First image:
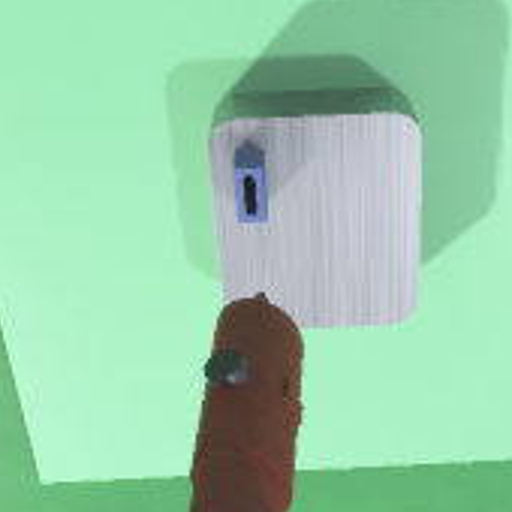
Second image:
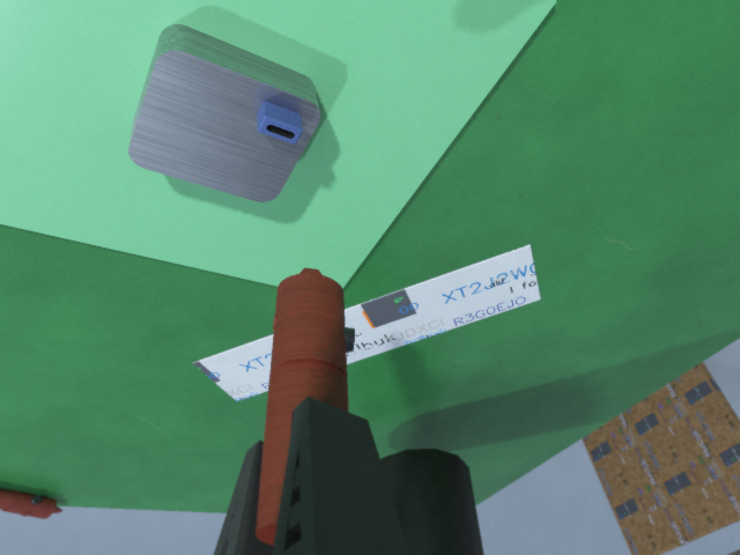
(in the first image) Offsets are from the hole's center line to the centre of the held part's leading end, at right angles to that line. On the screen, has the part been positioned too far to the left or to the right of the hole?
It has been positioned too far to the right.

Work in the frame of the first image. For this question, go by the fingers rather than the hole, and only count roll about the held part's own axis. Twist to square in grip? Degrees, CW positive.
+25°

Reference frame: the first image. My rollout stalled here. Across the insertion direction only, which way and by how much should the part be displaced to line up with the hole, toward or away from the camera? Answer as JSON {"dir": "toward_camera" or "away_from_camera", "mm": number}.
{"dir": "away_from_camera", "mm": 6}

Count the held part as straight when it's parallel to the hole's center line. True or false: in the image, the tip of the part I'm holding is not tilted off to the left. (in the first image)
True

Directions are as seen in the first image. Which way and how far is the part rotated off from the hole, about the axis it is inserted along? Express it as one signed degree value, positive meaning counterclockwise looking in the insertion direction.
+17°

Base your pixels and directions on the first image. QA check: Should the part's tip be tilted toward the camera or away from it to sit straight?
The tip should be tilted 10° away from the camera.

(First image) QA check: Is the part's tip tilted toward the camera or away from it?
The tip is tilted 10° toward the camera.

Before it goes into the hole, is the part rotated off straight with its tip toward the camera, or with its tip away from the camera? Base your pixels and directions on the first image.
It's rotated with its tip toward the camera.
